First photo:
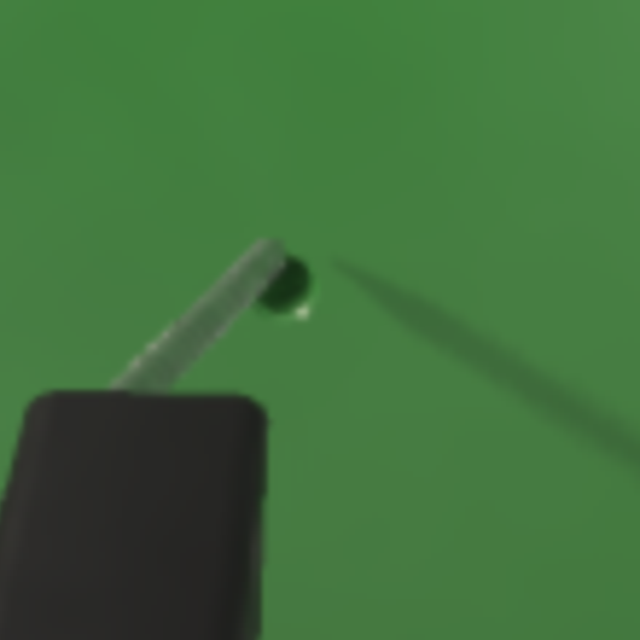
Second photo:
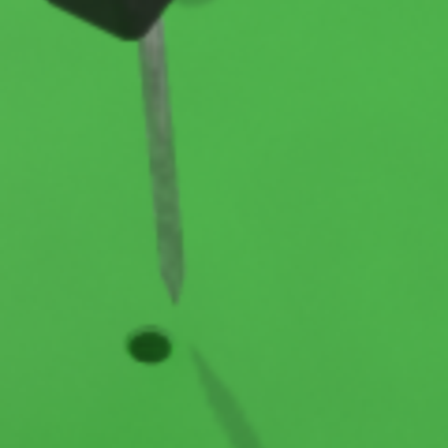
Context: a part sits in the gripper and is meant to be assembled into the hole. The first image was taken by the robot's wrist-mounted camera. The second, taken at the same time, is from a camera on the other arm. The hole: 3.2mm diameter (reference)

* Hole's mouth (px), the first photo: (283,288)
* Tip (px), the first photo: (282,241)
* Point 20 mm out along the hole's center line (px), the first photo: (255,487)
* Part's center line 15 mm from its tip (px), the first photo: (197,330)
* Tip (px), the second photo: (175,304)
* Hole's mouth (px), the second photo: (150,344)
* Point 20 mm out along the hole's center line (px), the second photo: (152,152)
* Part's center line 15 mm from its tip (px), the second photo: (159,132)
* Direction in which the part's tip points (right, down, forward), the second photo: [0.10, 0.83, 0.55]
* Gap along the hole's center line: 1.5 mm
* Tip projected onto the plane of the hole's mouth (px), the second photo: (175,317)
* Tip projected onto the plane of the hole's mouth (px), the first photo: (284,230)
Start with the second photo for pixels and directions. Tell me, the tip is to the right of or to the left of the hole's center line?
Right
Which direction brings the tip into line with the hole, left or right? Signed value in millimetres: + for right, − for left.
-1.9
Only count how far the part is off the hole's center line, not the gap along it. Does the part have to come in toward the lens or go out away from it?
in
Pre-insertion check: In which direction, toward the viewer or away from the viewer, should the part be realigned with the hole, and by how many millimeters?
Toward the viewer, 2.8 mm
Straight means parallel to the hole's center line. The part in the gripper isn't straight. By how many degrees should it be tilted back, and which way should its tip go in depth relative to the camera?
13°, tip away from the camera
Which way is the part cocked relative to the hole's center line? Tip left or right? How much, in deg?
Right, 5 deg
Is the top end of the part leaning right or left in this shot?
Left.
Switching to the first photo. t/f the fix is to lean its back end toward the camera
false
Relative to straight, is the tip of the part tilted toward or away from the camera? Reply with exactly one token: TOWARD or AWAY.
AWAY
